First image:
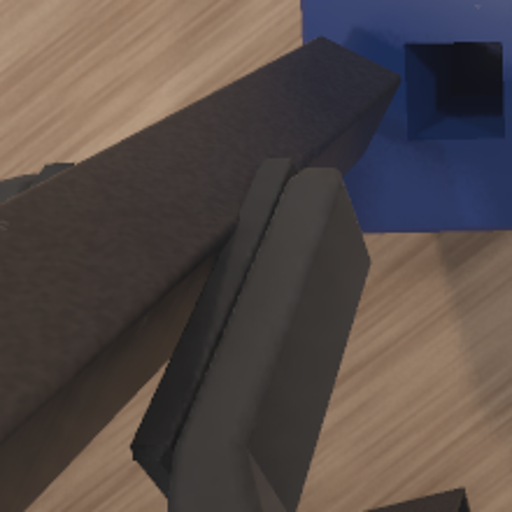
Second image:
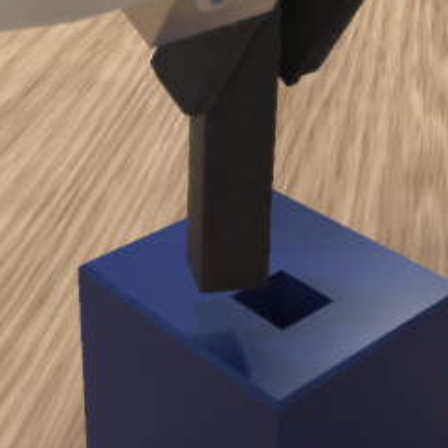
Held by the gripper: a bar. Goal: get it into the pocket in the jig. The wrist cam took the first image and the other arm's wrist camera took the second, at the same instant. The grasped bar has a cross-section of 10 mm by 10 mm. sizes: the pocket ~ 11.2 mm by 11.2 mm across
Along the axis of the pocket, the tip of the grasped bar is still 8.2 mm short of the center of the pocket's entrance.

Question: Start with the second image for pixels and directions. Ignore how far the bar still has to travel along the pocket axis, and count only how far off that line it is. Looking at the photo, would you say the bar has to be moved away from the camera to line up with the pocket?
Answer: Yes

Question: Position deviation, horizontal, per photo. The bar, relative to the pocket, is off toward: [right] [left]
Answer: Left

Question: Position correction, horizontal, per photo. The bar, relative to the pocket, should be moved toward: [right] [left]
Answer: Right

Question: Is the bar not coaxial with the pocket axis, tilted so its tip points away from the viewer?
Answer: No

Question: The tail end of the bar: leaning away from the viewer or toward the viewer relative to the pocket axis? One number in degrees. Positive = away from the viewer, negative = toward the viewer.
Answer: 2

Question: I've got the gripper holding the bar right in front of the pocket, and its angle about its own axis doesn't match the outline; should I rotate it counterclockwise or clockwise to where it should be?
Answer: Rotate it 29° counterclockwise.

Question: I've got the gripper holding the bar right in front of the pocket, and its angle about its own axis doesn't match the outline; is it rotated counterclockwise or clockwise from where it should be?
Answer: It's rotated 29° clockwise from where it should be.

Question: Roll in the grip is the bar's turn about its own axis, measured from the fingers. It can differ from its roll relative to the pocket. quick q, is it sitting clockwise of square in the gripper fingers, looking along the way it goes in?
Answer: yes

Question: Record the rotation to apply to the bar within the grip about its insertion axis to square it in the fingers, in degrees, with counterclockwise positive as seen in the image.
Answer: +29°
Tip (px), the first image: [339, 97]
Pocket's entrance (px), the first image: [454, 91]
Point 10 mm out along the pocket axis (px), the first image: [430, 116]
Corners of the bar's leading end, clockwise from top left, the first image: [318, 33], [404, 76], [360, 160], [274, 118]
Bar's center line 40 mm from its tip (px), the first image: [110, 273]
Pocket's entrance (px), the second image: [282, 298]
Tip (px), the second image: [225, 271]
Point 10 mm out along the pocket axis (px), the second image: [283, 240]
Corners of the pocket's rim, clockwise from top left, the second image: [229, 296], [281, 269], [334, 300], [282, 330]
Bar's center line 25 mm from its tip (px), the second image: [232, 111]
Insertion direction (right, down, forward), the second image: [0.01, 0.94, 0.34]
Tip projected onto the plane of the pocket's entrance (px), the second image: [225, 320]
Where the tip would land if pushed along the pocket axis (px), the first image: [366, 78]

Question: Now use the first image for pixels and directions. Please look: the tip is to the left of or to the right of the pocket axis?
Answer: Left

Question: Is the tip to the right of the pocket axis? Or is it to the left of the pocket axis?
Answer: Left

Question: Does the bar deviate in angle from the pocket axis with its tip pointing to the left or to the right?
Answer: Left

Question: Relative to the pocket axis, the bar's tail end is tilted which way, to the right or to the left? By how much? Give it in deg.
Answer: Right, 3 deg
